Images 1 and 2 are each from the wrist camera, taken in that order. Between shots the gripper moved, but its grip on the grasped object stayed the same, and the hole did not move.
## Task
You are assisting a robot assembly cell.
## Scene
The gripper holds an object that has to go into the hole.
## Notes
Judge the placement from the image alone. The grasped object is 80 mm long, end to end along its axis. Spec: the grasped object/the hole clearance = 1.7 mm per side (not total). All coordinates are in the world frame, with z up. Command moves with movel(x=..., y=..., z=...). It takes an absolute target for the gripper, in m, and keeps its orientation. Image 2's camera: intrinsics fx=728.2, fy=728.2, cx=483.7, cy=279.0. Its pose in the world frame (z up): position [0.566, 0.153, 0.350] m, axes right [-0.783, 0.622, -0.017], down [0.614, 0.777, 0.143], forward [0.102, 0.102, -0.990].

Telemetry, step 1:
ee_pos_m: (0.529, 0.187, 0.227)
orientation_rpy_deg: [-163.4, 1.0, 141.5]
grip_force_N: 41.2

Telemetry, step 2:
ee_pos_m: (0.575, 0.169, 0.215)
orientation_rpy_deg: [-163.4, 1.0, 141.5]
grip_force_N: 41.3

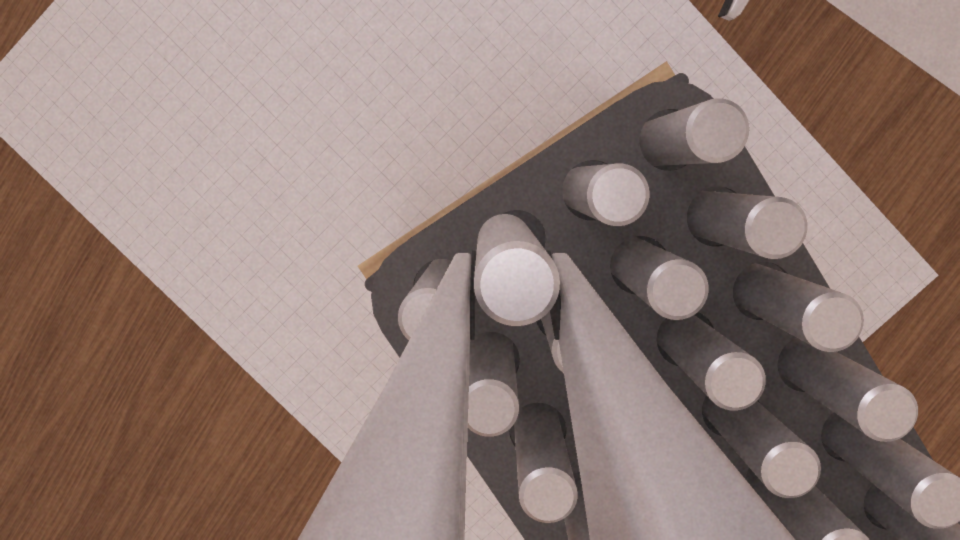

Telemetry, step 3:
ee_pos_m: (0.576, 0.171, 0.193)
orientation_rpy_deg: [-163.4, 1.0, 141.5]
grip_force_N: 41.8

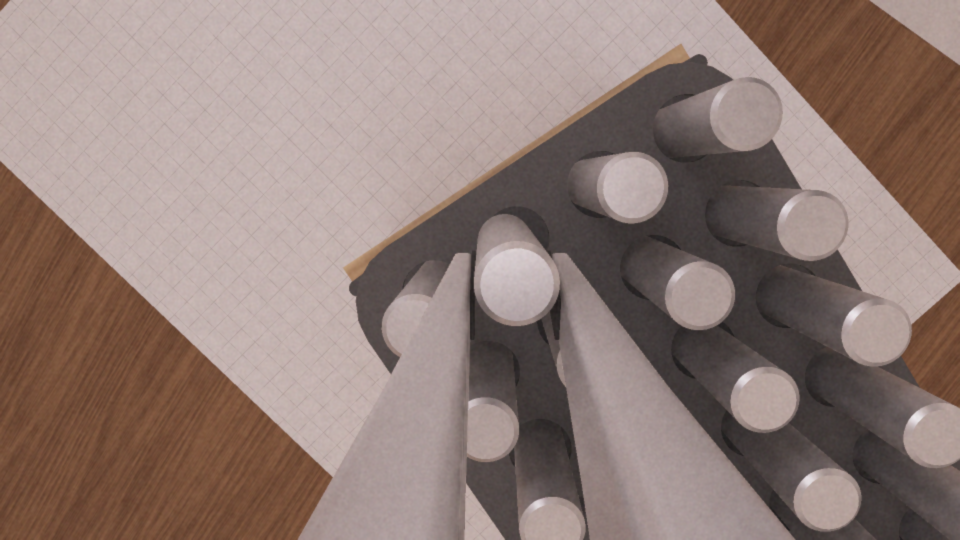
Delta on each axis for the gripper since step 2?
(0.001, 0.002, -0.022)

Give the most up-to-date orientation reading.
[-163.4, 1.0, 141.5]

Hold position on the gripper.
movel(x=0.576, y=0.171, z=0.193)
